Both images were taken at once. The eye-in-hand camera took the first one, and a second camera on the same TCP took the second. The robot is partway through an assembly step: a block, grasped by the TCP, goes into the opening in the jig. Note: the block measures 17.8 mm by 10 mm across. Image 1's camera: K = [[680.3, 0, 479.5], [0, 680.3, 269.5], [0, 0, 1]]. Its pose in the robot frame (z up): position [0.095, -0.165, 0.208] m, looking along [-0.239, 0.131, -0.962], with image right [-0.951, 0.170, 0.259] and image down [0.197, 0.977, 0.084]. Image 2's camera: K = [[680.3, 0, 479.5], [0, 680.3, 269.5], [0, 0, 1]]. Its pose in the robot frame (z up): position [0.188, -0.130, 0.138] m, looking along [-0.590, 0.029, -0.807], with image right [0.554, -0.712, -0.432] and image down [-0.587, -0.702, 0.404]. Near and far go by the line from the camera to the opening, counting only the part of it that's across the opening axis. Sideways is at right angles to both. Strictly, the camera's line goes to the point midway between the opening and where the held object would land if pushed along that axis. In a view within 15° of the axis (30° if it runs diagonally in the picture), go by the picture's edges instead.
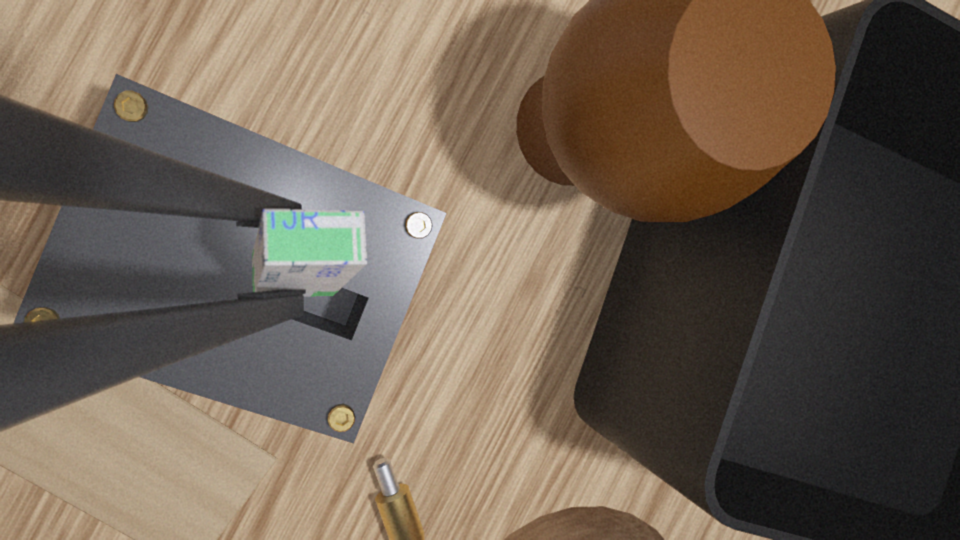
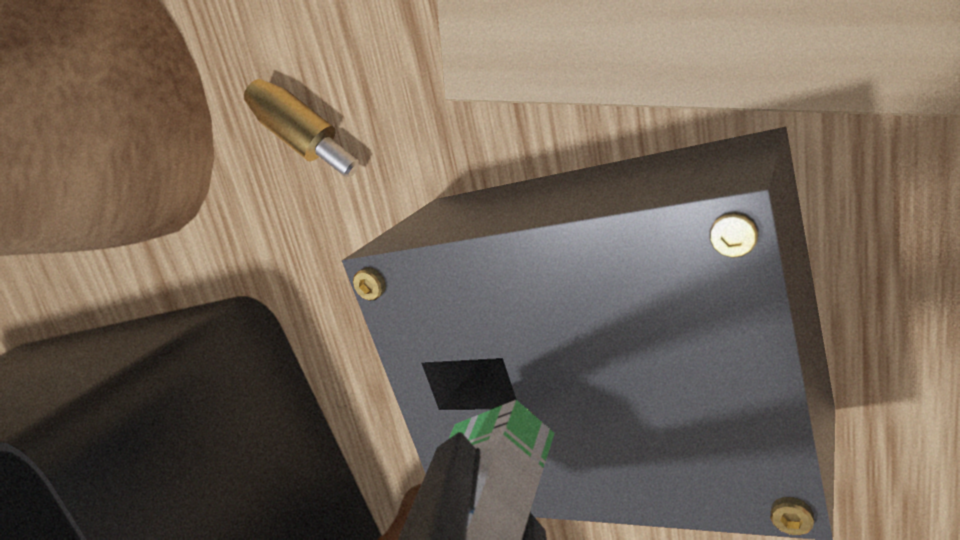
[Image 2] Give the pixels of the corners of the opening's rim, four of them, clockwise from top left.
(420, 362), (502, 357), (520, 409), (438, 410)
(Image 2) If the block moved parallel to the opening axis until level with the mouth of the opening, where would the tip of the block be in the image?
(518, 405)
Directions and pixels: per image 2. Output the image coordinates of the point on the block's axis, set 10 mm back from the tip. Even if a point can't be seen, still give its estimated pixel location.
(486, 472)
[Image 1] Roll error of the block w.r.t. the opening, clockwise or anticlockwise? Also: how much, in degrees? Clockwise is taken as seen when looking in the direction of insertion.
22° anticlockwise
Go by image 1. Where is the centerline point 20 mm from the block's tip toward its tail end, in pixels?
(303, 258)
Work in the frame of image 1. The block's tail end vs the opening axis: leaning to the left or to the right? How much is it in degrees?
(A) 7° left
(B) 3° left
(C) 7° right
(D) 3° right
C
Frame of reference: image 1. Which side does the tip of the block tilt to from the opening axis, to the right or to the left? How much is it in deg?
7° left
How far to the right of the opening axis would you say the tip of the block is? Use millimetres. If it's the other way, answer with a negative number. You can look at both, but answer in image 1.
-7.0
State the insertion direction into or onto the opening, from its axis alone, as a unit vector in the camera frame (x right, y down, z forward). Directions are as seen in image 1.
[-0.26, -0.08, 0.96]
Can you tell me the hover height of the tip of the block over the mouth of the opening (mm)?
7.0
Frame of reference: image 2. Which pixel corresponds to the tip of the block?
(503, 426)
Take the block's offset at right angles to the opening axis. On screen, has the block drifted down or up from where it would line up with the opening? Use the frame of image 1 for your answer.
Up
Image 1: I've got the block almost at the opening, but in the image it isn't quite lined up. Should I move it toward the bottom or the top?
bottom
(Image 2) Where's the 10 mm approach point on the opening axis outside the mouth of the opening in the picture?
(445, 414)
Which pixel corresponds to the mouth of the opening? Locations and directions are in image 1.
(323, 305)
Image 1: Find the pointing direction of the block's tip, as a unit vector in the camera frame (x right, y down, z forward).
[-0.36, 0.19, 0.91]
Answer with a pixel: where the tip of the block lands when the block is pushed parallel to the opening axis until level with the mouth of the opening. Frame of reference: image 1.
(293, 273)
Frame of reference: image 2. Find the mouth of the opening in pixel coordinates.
(469, 385)
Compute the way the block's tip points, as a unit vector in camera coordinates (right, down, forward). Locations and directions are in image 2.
[0.33, -0.65, 0.68]
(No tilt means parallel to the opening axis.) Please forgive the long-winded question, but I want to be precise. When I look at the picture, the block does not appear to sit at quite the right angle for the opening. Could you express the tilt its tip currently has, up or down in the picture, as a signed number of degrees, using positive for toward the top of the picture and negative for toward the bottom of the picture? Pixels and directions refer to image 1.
-15°
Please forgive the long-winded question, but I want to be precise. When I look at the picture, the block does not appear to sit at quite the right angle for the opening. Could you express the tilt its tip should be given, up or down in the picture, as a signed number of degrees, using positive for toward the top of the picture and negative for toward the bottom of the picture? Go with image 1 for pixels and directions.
+15°
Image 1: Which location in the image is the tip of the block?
(292, 275)
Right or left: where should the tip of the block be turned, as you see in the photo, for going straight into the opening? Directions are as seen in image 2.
right
